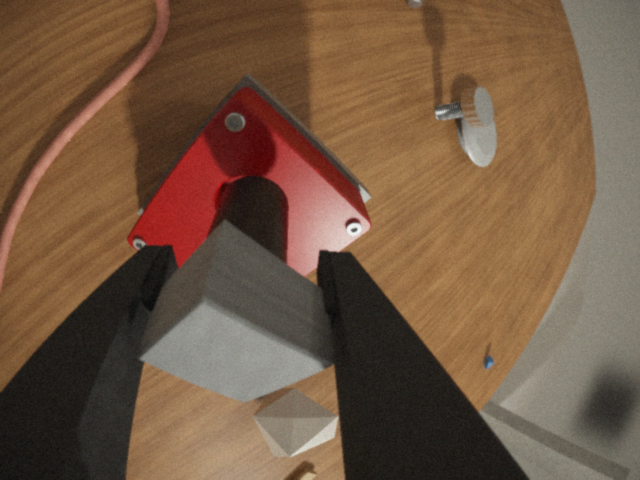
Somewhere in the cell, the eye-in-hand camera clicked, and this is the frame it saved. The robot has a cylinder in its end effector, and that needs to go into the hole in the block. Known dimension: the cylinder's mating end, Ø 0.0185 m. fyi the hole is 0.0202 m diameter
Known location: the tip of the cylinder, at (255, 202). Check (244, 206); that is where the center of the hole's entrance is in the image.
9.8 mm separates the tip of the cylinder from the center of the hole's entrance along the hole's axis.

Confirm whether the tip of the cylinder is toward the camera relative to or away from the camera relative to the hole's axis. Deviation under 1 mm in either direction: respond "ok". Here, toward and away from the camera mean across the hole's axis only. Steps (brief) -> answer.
Tip at (255, 202), hole at (244, 206)
Gap along the axis ≈ 9.8 mm
Pushed straight in, it lands at (258, 185)
Its miss has a component of 23.0 px toward the camera
Scale that way ≈ 2.79 px/mm
Offset = 23.0 / 2.79 = 8.2 mm
Final answer: toward
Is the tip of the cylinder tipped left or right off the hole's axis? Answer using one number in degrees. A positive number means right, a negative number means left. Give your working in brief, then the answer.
Tip at (255, 202)
30 mm back along its center line: (240, 283)
If it were straight, that would be at (240, 283)
The difference has a component of 0.4 px left
At about 5.08 px/mm, that's 0.4 / 5.08 = 0.1 mm
Its tail end leans asin(0.1 / 30) = 0° that way
Final answer: 0
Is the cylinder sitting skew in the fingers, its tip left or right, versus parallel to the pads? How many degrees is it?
0°
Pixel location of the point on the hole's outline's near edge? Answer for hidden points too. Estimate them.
(251, 178)
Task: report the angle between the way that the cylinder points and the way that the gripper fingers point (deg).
0
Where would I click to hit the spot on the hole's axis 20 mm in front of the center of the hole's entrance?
(235, 246)
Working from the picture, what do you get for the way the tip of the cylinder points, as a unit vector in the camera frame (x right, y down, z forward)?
[-0.07, -0.62, 0.78]
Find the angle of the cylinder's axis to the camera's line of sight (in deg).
32
